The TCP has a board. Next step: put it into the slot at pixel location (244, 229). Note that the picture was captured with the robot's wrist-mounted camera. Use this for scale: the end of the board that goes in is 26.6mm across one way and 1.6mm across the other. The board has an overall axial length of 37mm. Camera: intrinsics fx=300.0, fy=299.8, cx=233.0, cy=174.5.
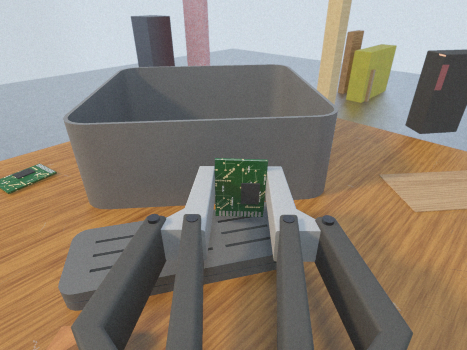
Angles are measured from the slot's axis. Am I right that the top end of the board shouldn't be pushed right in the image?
Yes
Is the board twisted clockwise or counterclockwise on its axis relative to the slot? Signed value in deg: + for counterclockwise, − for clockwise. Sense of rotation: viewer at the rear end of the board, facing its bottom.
-15
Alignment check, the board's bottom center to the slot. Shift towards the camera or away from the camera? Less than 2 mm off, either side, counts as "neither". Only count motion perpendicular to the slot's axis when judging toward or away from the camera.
Towards
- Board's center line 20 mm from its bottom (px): (240, 186)
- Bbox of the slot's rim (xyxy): [221, 224, 267, 234]
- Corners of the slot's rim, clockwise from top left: (221, 232), (266, 224), (267, 226), (221, 234)
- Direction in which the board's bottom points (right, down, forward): [-0.02, 0.84, 0.54]
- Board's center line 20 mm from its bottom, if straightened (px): (239, 186)
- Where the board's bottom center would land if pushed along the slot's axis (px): (239, 225)
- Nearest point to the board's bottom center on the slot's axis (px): (244, 219)
